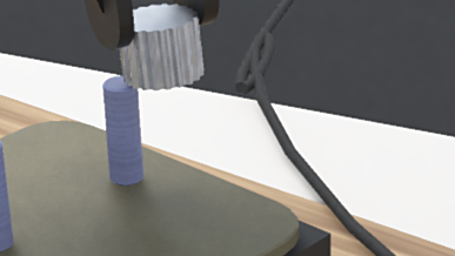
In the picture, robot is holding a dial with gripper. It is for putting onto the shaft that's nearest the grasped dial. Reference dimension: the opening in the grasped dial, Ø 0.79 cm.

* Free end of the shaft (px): [120, 82]
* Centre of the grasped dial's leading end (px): [163, 75]
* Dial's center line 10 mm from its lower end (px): [158, 31]
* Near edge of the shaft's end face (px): [120, 88]
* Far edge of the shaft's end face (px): [119, 75]
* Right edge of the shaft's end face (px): [135, 81]
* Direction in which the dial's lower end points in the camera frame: [0.07, 0.88, 0.47]
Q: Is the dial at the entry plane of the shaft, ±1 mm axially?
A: Yes
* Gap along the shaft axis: 0.9 mm
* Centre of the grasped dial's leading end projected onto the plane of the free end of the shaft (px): [164, 79]
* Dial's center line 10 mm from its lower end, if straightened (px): [161, 32]
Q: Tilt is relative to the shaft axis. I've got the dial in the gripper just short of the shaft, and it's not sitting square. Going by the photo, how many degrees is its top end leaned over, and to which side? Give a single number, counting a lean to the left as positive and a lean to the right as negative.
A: 3°
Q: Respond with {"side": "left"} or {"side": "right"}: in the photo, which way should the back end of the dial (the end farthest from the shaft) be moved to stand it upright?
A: {"side": "right"}
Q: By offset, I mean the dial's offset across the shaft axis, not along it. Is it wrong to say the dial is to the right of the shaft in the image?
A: No
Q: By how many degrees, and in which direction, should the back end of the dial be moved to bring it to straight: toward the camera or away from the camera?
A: 4°, toward the camera
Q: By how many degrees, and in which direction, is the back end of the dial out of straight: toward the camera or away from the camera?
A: 4°, away from the camera
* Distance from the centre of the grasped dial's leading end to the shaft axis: 9.4 mm
